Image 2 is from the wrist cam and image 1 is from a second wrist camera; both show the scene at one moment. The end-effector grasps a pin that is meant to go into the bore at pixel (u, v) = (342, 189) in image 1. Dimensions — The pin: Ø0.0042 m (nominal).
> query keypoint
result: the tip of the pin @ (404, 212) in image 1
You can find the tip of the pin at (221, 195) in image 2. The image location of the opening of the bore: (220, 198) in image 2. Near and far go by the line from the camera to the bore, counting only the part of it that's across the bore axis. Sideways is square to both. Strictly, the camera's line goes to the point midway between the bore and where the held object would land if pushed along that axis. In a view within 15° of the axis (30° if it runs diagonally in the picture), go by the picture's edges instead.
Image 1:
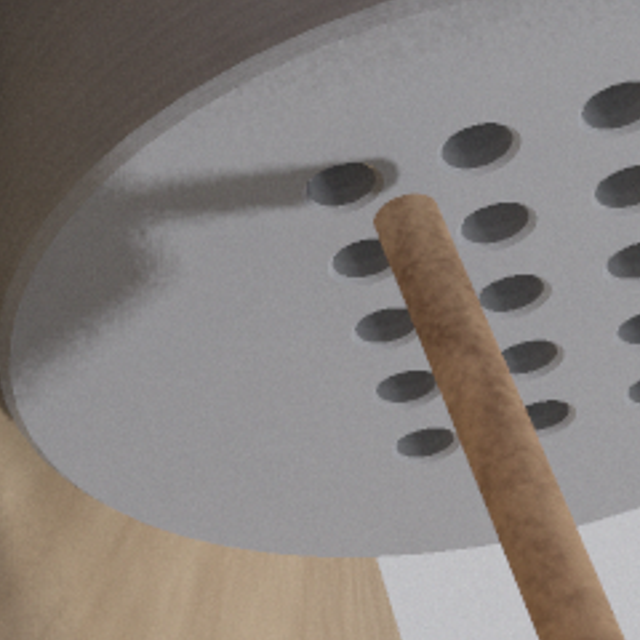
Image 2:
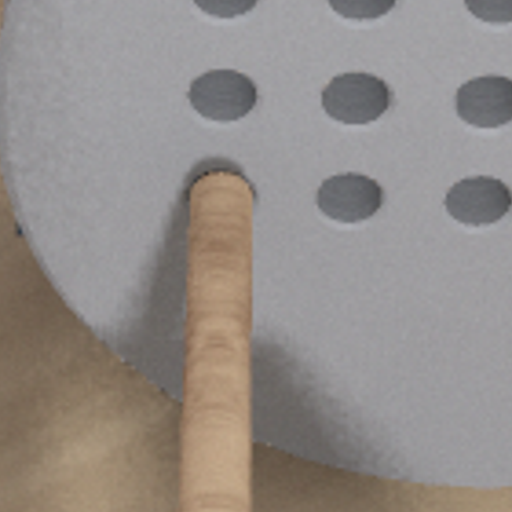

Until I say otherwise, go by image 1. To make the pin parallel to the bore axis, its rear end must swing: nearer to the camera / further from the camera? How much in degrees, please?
0 deg

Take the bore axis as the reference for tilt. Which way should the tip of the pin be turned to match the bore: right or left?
Right

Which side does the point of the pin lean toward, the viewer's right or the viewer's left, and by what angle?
The viewer's left, 3°

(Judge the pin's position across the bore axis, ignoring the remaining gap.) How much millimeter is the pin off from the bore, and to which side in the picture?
3.4 mm to the right

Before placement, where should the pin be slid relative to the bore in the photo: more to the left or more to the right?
It should be slid more to the left.
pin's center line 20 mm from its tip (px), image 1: (505, 455)
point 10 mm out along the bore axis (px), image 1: (376, 302)
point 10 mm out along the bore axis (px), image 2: (218, 297)
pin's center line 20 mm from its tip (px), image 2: (216, 394)
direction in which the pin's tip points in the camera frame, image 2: [0.05, -0.56, 0.83]
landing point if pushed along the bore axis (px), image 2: (222, 162)
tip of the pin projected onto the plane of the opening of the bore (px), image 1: (392, 175)
